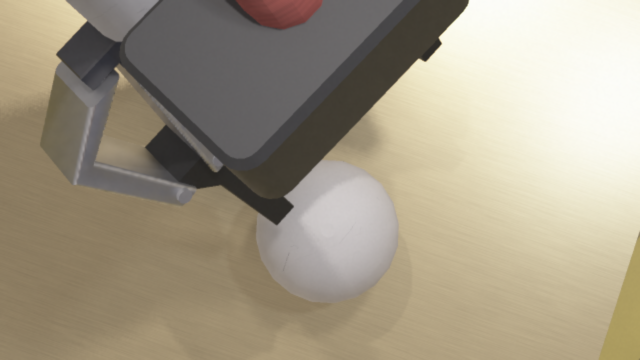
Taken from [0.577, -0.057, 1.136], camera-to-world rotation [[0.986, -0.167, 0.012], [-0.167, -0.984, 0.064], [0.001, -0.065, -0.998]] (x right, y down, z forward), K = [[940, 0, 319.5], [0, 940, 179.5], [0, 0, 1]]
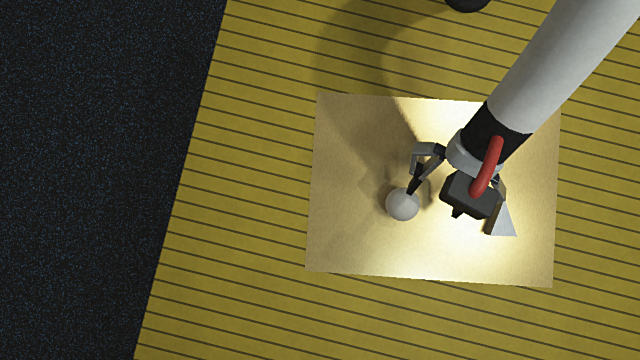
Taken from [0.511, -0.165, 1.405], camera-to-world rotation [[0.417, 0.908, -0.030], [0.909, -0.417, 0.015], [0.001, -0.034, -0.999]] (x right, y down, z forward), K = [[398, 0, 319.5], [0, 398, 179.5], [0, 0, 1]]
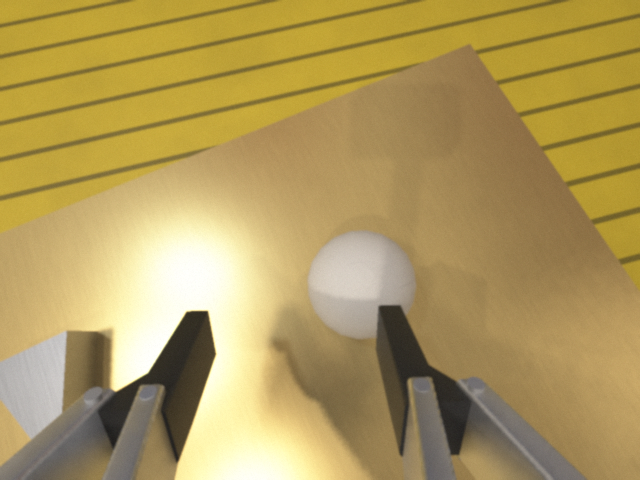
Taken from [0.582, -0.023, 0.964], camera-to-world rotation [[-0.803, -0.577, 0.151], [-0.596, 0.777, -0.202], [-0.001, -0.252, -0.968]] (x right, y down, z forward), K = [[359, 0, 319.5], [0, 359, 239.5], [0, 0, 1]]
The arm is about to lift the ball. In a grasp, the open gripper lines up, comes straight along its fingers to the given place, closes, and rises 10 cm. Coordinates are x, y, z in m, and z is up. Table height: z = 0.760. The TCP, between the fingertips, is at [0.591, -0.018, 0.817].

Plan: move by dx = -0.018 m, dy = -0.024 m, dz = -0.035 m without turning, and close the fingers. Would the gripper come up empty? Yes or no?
No
